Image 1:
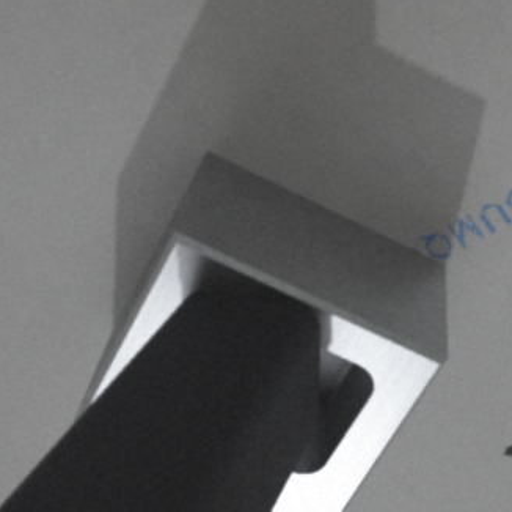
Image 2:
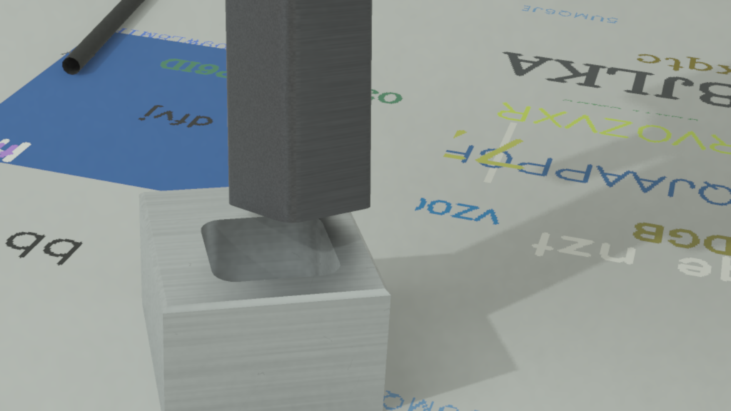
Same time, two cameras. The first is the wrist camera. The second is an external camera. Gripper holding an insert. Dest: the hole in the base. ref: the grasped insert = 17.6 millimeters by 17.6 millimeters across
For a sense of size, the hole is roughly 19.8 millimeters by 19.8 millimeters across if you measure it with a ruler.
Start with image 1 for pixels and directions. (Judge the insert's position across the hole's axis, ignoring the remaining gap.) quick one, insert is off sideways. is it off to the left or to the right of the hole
to the left

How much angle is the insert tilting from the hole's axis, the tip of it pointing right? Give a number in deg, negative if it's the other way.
+13

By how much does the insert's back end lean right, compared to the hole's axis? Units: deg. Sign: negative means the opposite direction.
-13

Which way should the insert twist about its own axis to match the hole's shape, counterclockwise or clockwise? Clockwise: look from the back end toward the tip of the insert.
clockwise

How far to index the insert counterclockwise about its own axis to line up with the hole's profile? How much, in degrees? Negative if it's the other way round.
-26

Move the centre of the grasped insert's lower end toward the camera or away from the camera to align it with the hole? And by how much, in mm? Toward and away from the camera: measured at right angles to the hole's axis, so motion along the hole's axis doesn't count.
away, 7.6 mm

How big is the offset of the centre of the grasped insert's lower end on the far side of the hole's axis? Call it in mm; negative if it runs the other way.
-7.6

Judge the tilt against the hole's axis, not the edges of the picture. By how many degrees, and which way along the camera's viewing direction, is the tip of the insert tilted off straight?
5° away from the camera
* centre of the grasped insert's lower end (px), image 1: (250, 364)
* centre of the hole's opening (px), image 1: (280, 400)
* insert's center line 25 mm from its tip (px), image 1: (164, 489)
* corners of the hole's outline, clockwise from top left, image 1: (243, 311), (384, 376), (314, 483), (178, 423)
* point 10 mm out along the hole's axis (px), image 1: (270, 455)
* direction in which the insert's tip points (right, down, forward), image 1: [0.24, -0.25, 0.94]
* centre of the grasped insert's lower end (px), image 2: (299, 204)
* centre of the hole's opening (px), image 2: (269, 246)
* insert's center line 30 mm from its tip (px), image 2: (298, 17)
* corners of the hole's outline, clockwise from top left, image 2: (197, 220), (318, 213), (344, 273), (214, 283)
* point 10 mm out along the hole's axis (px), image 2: (270, 189)
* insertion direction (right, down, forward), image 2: [-0.05, 0.88, 0.47]
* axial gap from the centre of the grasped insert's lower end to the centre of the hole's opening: 3.6 mm
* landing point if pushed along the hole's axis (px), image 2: (298, 224)
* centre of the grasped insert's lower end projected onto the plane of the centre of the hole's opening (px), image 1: (254, 345)

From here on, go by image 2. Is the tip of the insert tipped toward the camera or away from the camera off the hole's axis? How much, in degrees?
toward, 14°

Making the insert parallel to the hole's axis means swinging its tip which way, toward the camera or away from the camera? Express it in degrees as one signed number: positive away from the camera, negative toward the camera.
+14
